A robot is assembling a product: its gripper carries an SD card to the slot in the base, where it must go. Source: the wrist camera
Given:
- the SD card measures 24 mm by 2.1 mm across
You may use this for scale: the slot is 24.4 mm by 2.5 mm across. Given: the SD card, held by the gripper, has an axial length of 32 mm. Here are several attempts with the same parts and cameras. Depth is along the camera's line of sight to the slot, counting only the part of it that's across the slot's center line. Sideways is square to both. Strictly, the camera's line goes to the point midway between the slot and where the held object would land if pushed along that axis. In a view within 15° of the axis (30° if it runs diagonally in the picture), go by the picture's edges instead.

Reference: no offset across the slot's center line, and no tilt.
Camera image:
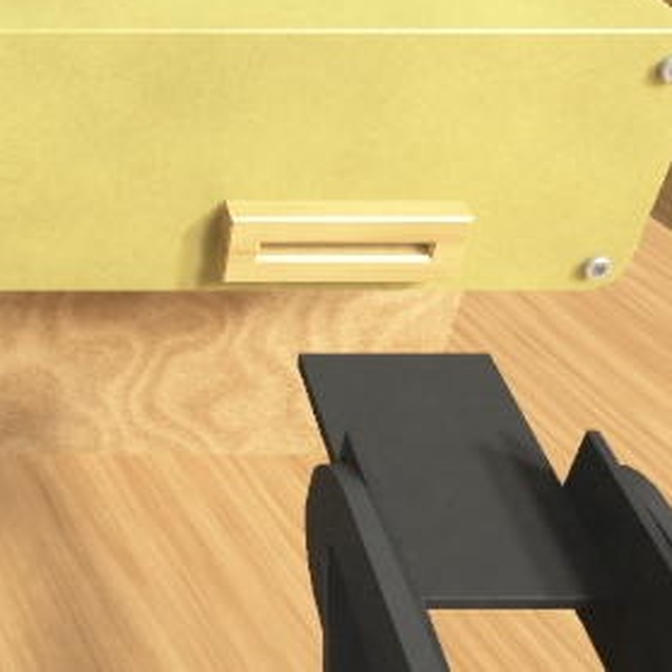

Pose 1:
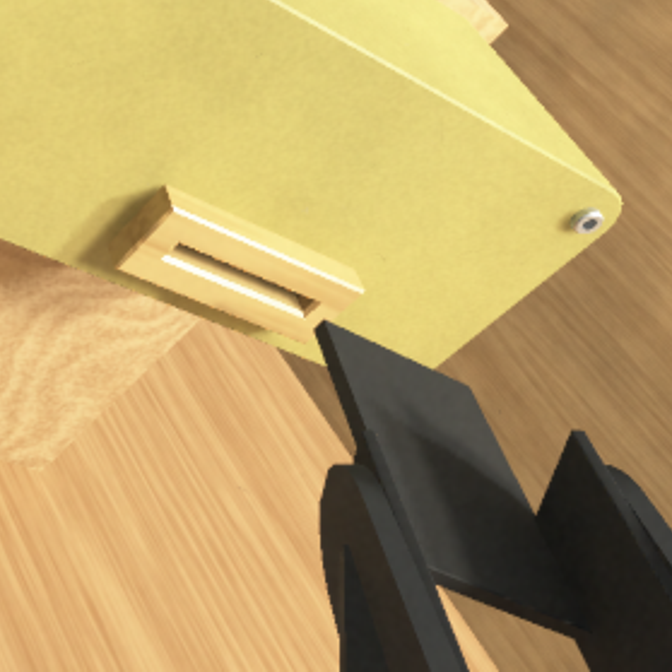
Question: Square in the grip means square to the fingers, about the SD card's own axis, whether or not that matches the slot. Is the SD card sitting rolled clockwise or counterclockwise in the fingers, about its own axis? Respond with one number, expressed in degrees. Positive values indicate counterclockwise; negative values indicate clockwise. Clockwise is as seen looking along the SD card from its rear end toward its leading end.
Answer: -30
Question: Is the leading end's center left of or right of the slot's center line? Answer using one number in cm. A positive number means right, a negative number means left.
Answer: +1.31
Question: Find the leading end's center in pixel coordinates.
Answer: [392, 357]
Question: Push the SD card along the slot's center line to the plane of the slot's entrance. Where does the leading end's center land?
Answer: [359, 294]

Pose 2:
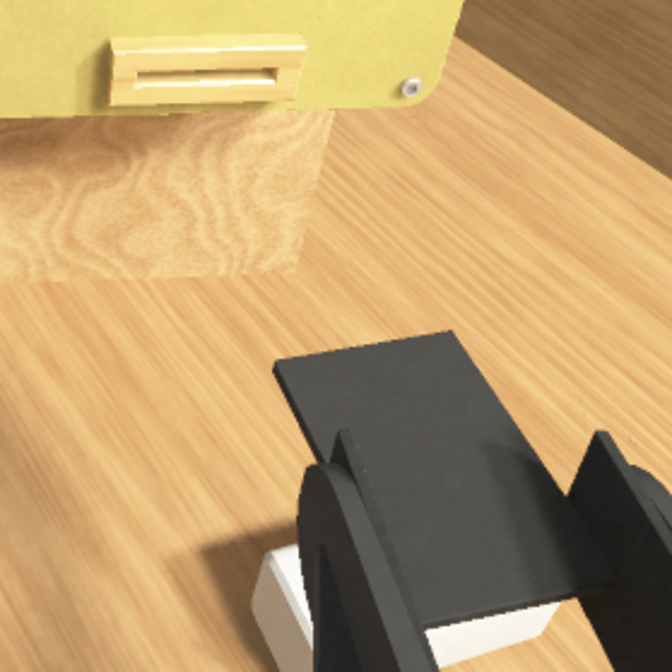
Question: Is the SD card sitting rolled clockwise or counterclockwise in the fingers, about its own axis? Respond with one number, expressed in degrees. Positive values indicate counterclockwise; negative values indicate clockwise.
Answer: 0
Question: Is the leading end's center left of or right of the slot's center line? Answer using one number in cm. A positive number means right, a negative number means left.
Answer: +0.63
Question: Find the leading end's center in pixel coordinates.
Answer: [362, 349]
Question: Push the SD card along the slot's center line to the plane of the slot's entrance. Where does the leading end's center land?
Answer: [238, 59]

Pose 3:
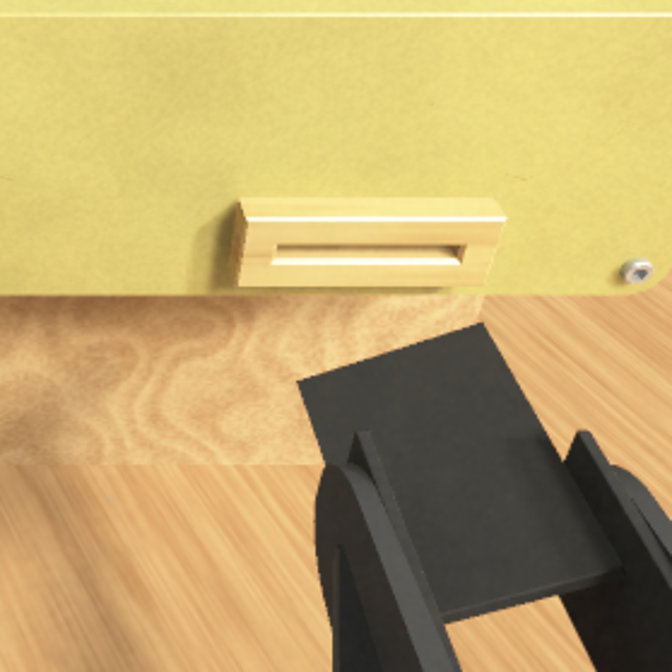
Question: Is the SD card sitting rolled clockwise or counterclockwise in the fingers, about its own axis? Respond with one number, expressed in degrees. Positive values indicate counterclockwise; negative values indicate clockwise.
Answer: +26
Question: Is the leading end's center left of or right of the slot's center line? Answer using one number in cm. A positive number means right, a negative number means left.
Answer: -0.29
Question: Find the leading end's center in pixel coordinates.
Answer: [389, 356]
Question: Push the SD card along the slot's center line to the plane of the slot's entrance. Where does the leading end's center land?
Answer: [361, 292]

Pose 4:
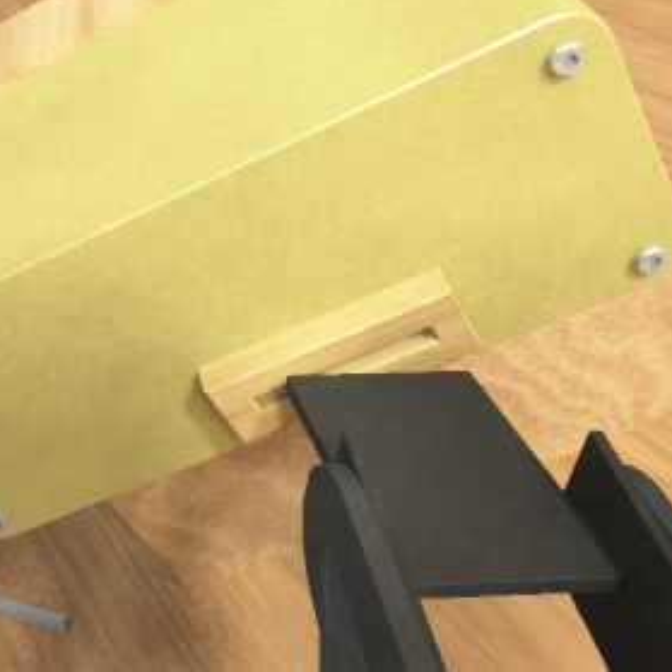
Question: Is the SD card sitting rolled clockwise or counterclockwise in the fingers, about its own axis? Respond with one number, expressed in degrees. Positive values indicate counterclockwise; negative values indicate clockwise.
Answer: -1
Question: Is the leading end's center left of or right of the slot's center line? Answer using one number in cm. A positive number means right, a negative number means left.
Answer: +0.36
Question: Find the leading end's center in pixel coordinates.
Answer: [376, 378]
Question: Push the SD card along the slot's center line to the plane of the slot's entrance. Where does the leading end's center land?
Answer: [372, 368]

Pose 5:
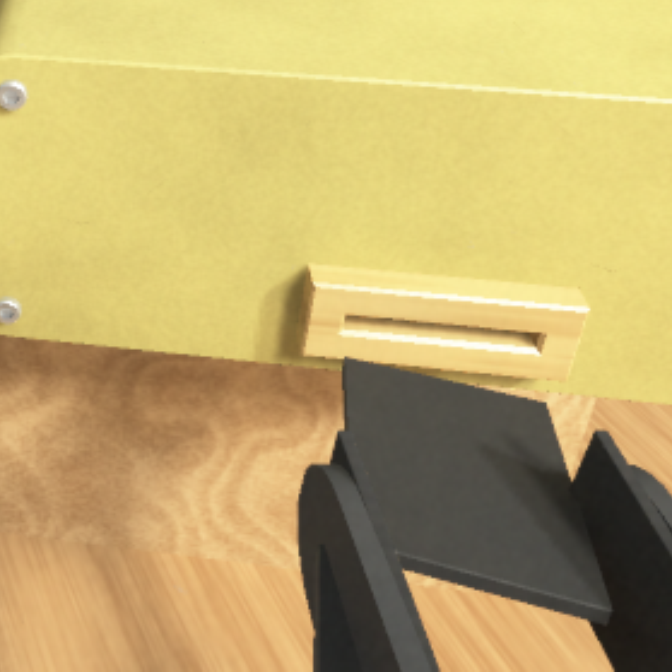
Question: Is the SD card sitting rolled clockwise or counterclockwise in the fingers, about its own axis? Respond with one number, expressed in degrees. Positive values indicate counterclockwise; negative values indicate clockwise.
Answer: -4
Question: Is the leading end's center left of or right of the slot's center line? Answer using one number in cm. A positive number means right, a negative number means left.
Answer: -0.21
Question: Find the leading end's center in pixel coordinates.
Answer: [441, 384]
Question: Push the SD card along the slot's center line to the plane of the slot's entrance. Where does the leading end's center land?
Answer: [430, 355]

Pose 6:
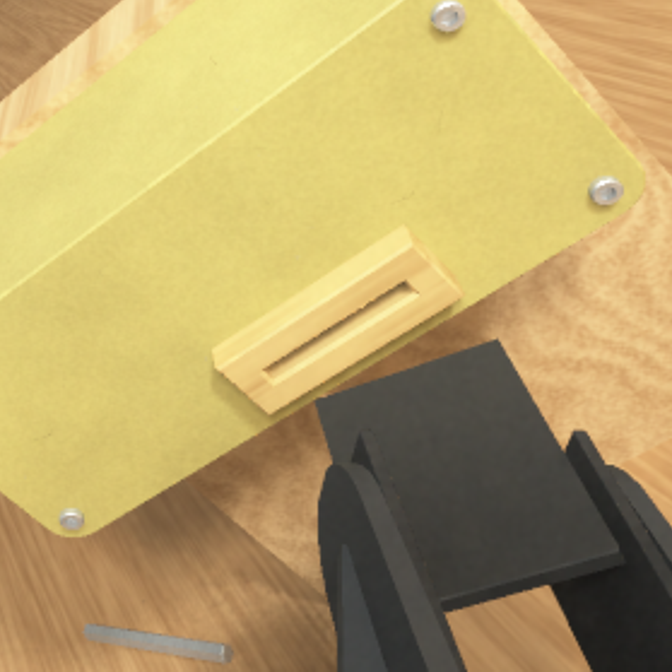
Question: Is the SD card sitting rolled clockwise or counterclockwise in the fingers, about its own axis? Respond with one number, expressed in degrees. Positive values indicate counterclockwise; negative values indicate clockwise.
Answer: +28
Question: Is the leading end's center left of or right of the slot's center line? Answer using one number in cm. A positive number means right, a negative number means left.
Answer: +0.67
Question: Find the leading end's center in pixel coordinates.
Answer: [406, 375]
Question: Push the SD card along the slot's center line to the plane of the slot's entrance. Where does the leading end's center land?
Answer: [379, 306]

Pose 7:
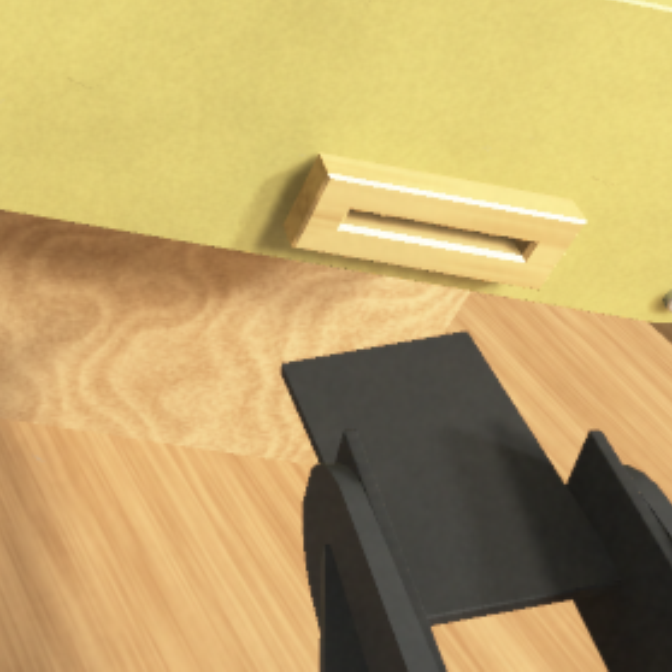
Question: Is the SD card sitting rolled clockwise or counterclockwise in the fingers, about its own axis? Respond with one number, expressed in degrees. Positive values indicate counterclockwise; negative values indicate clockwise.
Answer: +7
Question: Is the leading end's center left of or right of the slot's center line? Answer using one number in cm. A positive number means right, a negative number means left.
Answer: -1.31
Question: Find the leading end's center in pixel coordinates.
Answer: [373, 351]
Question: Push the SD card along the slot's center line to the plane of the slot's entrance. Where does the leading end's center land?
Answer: [357, 313]
